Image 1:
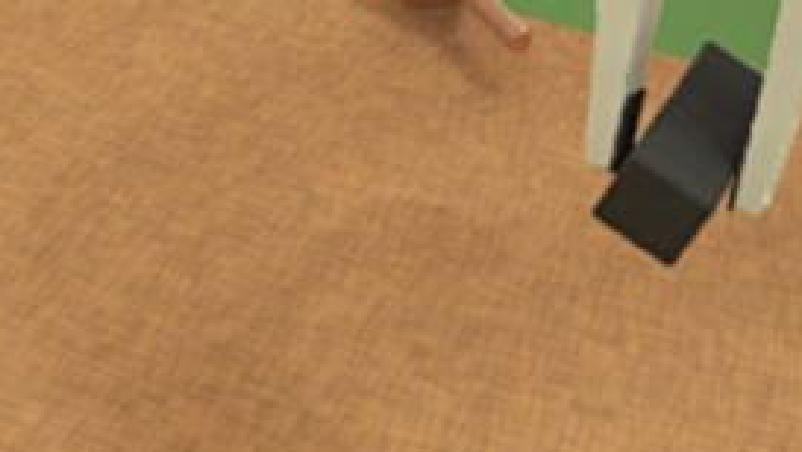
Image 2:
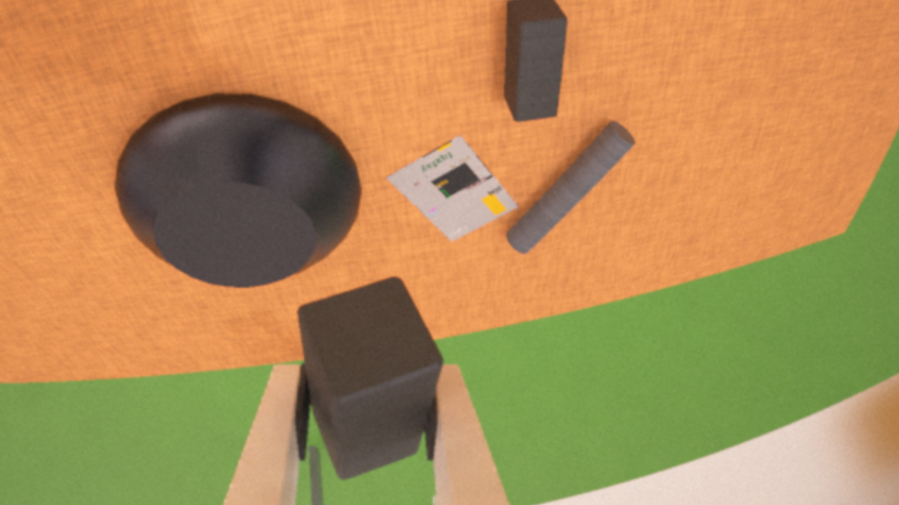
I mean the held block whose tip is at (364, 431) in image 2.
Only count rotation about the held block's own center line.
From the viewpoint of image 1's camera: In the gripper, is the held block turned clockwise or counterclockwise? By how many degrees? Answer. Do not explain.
Clockwise, 22°

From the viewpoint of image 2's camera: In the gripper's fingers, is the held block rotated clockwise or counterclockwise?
Counterclockwise

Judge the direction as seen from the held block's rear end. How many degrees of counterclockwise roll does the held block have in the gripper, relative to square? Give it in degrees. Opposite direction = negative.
+22

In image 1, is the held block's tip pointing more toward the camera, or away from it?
Toward

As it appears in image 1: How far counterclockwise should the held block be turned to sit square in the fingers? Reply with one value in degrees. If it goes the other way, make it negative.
+22
